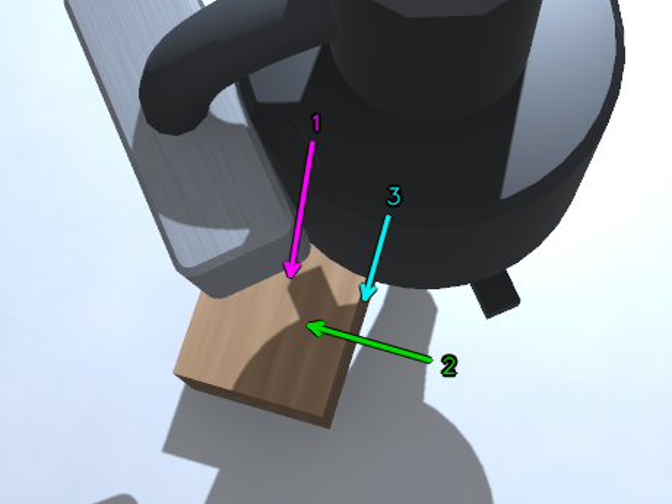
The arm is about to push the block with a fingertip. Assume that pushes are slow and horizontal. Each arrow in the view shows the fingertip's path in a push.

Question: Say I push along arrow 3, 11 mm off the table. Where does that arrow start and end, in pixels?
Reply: From [388, 216] to [365, 298]

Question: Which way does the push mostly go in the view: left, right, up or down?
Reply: down

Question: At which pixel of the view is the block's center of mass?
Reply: [281, 318]

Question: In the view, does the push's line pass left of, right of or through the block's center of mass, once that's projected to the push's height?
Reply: Right of it

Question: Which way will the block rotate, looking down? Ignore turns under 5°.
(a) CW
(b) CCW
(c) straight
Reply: a
